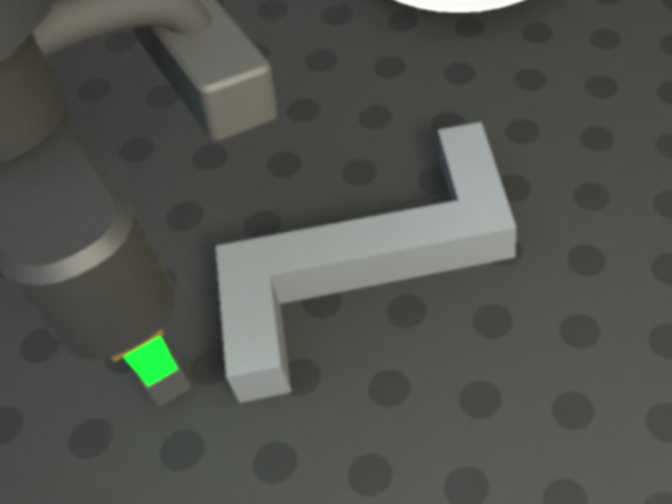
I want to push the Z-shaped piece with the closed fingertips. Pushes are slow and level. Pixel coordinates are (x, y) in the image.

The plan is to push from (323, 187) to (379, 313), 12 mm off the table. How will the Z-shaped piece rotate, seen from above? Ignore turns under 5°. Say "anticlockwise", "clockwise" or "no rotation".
anticlockwise
